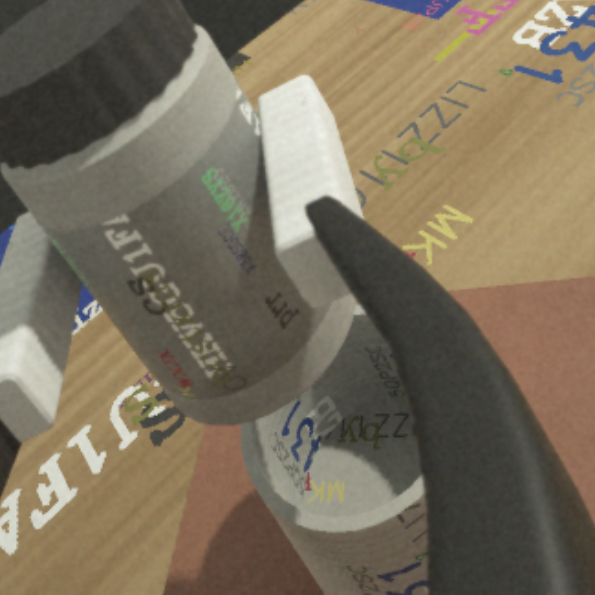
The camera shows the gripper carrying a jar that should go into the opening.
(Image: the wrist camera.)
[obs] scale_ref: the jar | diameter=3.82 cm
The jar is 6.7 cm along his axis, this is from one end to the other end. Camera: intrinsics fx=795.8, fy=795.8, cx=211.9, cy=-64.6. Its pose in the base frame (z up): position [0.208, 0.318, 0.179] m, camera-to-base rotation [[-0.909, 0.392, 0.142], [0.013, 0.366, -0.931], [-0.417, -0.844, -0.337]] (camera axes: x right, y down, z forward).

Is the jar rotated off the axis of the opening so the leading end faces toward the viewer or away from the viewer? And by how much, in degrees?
Toward, 5 degrees
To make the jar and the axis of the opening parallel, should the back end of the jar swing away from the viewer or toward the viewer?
Toward
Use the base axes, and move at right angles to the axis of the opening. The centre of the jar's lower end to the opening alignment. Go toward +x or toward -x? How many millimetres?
-x, 5.5 mm
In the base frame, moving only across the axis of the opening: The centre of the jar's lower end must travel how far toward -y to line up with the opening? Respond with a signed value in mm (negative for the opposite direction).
+3.7
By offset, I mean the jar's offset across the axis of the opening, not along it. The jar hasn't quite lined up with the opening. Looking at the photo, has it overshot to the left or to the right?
It has overshot to the left.
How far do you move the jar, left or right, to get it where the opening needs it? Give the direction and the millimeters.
6.4 mm right
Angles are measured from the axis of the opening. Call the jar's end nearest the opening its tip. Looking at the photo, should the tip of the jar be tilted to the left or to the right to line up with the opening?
To the left.
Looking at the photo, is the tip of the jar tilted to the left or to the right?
To the right.
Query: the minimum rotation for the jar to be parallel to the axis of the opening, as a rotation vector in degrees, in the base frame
[-3, -5, 0]
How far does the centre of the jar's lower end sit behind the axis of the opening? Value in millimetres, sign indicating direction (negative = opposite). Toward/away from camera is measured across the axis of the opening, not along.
-1.7
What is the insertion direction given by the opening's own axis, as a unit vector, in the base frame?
[0.00, 0.00, -1.00]
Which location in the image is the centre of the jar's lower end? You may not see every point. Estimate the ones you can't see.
(262, 329)
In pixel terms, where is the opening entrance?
(346, 404)
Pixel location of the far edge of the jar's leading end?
(234, 275)
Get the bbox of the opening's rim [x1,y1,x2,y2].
[251, 314, 448, 515]
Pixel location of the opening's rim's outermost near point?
(400, 494)
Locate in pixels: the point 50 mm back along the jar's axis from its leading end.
(114, 111)
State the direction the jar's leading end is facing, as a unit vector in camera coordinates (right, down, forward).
[0.49, 0.83, 0.27]
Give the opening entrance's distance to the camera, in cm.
17.9 cm
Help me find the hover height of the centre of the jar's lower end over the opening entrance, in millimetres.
28.5 mm
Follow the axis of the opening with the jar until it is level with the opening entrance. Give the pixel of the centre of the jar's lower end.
(322, 431)
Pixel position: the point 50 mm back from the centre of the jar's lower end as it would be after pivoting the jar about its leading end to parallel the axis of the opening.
(135, 111)
